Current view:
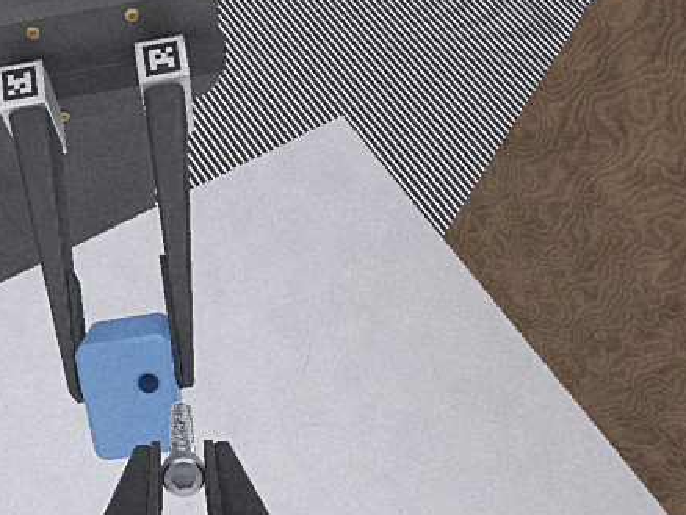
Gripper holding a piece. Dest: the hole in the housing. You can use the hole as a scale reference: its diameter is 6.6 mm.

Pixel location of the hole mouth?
(148, 384)

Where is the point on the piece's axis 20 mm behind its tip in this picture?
(181, 438)

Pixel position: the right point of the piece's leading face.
(191, 411)

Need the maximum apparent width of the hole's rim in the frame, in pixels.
21

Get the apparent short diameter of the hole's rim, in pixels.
20

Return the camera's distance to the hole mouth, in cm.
21.2 cm

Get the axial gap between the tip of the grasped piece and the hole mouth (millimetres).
25

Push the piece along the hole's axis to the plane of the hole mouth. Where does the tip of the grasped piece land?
(180, 384)

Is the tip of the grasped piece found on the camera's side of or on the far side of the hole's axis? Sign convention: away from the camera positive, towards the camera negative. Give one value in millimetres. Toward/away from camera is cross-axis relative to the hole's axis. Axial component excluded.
-1
